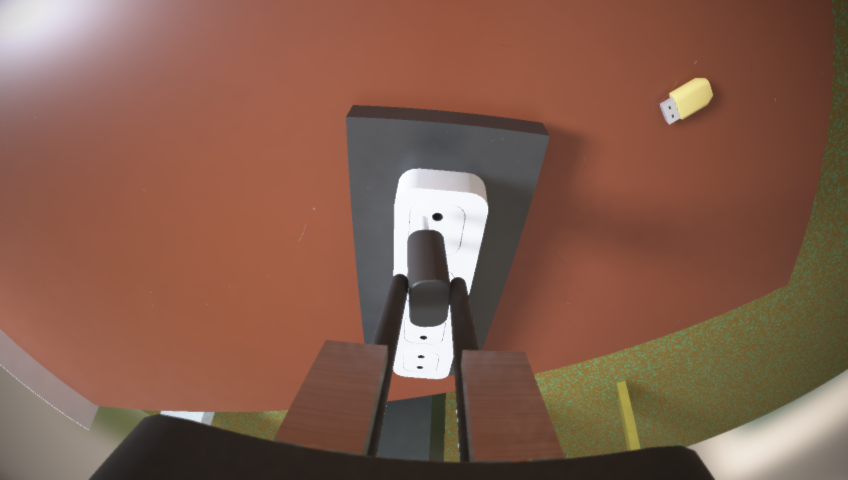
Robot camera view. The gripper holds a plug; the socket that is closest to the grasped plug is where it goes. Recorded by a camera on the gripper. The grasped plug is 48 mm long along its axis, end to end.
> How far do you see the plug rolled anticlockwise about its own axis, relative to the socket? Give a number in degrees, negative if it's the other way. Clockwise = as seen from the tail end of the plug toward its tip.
2
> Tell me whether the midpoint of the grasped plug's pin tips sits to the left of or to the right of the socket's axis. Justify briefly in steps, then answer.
Tip at [423, 232], socket at [436, 230]
Gap along the axis ≈ 7.6 mm
Pushed straight in, it lands at [423, 223]
Its miss has a component of 12.6 px to the left
Scale that way ≈ 1.85 px/mm
Offset = 12.6 / 1.85 = 6.8 mm
=> Left
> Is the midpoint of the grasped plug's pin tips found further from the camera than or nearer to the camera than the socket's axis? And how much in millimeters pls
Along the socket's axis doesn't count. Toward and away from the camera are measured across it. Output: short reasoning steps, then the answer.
Tip at [423, 232], socket at [436, 230]
Gap along the axis ≈ 7.6 mm
Pushed straight in, it lands at [423, 223]
Its miss has a component of 6.4 px nearer to the camera
Scale that way ≈ 1.41 px/mm
Offset = 6.4 / 1.41 = 4.5 mm
=> Nearer, 4.5 mm
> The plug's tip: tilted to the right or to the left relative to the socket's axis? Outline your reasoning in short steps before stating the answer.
Tip at [423, 232]
30 mm back along its center line: [426, 275]
If it were straight, that would be at [419, 275]
The difference has a component of 7.3 px to the right
At about 2.15 px/mm, that's 7.3 / 2.15 = 3.4 mm
Its tail end leans asin(3.4 / 30) = 7° that way, so its tip points to the left
=> Left
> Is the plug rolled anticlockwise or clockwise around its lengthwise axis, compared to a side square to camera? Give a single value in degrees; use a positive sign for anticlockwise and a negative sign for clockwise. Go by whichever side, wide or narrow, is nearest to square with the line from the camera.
-5
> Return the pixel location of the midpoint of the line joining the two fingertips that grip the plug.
[428, 287]
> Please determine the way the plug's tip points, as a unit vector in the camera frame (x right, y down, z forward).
[-0.06, -0.68, 0.73]
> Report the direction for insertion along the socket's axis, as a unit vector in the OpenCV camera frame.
[0.05, -0.67, 0.74]
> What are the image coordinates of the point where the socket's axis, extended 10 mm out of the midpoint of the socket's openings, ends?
[435, 243]
